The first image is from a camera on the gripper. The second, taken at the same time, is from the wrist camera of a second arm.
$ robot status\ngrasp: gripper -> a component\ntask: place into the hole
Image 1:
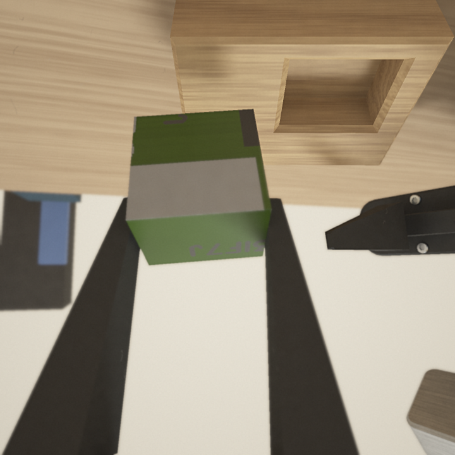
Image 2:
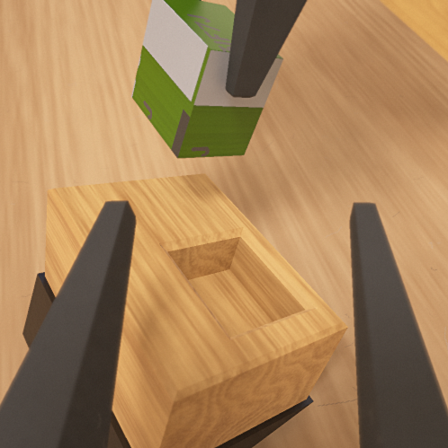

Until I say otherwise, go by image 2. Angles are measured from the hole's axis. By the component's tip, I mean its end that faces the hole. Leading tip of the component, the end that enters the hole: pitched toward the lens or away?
Away
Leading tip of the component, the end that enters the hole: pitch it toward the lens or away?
Toward the lens
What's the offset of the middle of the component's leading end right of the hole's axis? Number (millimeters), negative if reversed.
-25
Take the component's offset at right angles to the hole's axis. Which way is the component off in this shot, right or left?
It's off to the left.
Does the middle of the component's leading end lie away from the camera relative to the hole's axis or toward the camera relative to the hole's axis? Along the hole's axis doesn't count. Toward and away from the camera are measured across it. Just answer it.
away
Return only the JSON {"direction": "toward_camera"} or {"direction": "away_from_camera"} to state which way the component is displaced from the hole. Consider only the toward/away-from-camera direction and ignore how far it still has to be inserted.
{"direction": "away_from_camera"}
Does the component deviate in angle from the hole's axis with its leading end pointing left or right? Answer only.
left
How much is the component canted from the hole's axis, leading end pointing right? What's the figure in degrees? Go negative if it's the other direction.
-5
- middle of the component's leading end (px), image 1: [197, 144]
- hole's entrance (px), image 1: [336, 99]
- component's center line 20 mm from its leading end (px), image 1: [201, 201]
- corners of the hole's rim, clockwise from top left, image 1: [290, 63], [405, 63], [373, 129], [279, 128]
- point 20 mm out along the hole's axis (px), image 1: [345, 146]
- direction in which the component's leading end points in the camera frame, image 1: [-0.08, -0.86, 0.51]
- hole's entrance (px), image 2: [237, 275]
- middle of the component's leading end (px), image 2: [187, 126]
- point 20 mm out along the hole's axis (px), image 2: [257, 218]
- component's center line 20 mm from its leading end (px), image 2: [206, 65]
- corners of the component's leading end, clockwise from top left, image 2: [131, 97], [196, 99], [243, 155], [177, 158]
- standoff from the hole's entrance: 22 mm
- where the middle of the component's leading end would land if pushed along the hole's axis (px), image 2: [174, 187]
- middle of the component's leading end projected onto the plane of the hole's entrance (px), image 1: [202, 91]
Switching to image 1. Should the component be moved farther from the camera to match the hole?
Yes
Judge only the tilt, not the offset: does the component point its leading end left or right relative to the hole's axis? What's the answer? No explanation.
left
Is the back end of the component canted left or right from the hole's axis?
right
